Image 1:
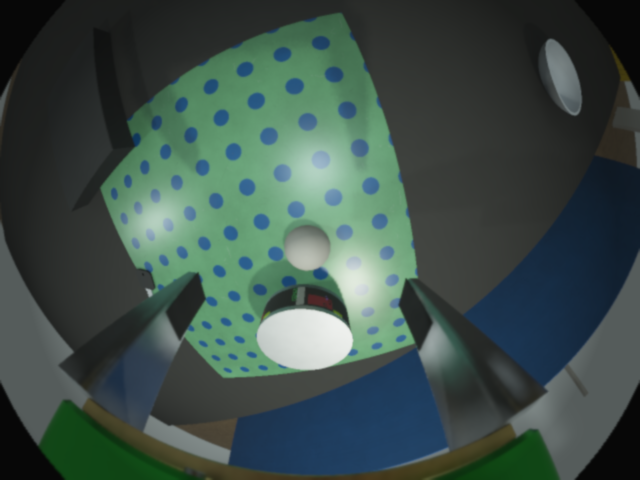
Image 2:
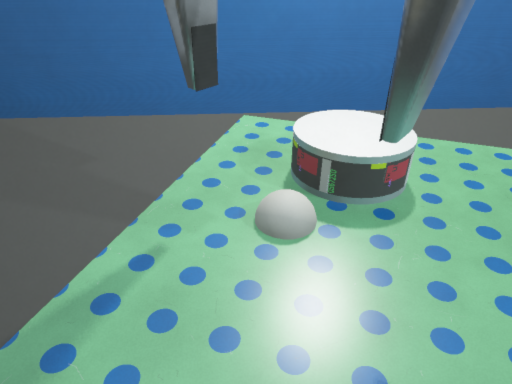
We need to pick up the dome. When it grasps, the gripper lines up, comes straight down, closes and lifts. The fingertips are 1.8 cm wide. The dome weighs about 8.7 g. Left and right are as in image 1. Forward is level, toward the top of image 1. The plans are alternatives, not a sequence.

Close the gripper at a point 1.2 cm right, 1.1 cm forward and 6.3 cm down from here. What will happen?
A finger catches its edge, and pushes it aside.

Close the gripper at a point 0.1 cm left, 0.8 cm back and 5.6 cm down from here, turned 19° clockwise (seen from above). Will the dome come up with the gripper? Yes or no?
No
